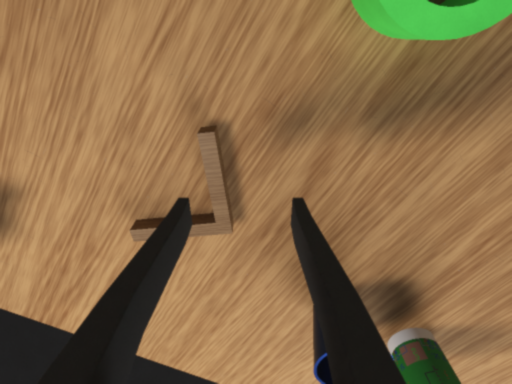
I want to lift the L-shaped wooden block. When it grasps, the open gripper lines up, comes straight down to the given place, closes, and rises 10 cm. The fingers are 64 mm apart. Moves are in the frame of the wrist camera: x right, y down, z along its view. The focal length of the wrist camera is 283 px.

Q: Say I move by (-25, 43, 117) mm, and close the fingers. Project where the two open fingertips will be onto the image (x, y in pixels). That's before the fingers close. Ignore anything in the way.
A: (192, 244) and (253, 244)

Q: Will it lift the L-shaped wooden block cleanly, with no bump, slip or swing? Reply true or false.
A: false

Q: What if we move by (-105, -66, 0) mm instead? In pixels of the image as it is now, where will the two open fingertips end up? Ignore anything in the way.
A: (26, 108) and (126, 108)

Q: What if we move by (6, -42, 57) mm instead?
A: (213, 156) and (290, 156)

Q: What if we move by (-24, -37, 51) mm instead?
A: (176, 162) and (254, 162)

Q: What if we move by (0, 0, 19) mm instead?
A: (197, 209) and (287, 209)

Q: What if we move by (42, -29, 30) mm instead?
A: (256, 169) and (342, 169)

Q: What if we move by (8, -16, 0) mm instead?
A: (204, 185) and (304, 185)

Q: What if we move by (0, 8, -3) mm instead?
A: (189, 225) and (291, 225)

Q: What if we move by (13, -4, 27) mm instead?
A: (217, 203) and (304, 203)
